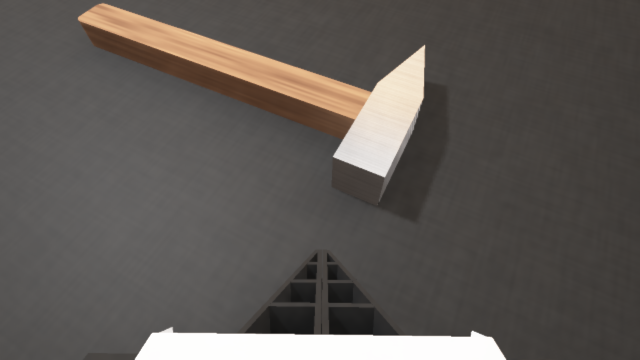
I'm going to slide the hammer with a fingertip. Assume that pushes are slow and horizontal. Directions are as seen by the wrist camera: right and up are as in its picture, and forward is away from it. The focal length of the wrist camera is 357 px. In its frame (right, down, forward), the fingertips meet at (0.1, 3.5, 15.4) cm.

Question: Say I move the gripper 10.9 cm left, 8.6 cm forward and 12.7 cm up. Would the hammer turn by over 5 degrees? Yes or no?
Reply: Yes
